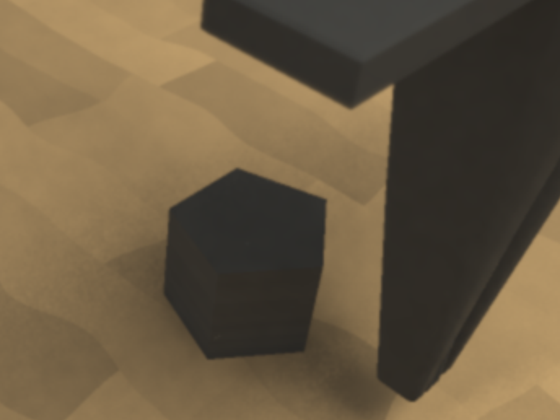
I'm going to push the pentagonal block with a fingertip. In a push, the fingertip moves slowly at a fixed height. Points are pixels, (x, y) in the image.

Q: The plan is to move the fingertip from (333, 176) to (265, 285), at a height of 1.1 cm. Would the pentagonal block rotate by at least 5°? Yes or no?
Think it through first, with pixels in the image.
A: In the image, it goes mostly down.
The center of mass is at (248, 265). Projected to the push's height, it's at (246, 275).
The push's line passes right of the center of mass.
Pushing down, right of the center of mass, turns it clockwise.
Answer: Yes
